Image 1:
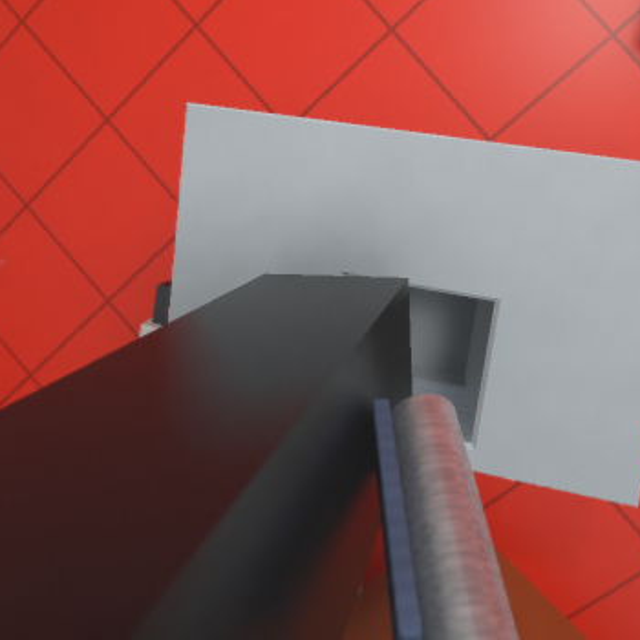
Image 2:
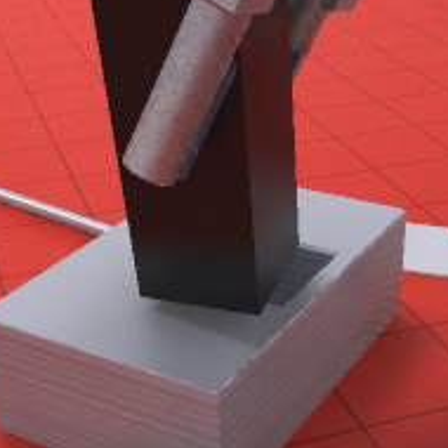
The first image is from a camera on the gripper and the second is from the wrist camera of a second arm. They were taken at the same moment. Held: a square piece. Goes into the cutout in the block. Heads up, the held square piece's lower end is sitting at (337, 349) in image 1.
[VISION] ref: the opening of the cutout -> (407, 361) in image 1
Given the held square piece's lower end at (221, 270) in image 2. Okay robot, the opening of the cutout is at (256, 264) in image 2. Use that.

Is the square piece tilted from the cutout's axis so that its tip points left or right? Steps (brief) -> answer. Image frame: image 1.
Tip at (337, 349)
50 mm back along its center line: (204, 504)
If it were straight, that would be at (249, 514)
The difference has a component of 46.1 px left
At about 8.17 px/mm, that's 46.1 / 8.17 = 5.6 mm
Its back end leans asin(5.6 / 50) = 6° that way, so its tip points right
Final answer: right

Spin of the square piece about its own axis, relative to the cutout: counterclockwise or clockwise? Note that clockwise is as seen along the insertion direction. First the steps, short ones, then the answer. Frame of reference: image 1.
Across its tip, its midline runs from (268, 344) to (411, 354)
Matched to the cutout, that would run from (269, 332) to (410, 367)
So it's rolled about 10° counterclockwise
Final answer: counterclockwise

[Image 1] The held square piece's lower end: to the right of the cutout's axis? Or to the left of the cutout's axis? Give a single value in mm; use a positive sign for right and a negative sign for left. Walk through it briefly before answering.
Tip at (337, 349), cutout at (407, 361)
Gap along the axis ≈ 4.9 mm
Pushed straight in, it lands at (341, 340)
Its miss has a component of 69.1 px left
Scale that way ≈ 4.48 px/mm
Offset = 69.1 / 4.48 = 15.4 mm
Final answer: -15.4

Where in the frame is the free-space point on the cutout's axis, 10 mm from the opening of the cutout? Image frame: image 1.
(404, 381)

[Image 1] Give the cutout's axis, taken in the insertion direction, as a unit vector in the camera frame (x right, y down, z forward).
[0.16, -0.11, 0.98]

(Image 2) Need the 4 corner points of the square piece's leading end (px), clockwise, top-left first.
(188, 230), (299, 245), (259, 315), (140, 296)

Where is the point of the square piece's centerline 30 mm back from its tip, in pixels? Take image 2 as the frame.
(211, 169)

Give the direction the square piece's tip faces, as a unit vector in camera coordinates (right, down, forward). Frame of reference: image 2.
[0.08, 0.79, 0.61]

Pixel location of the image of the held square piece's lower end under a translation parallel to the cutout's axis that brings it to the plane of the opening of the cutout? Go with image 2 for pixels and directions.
(222, 286)

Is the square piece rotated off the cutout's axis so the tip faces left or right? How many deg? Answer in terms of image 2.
right, 3 degrees
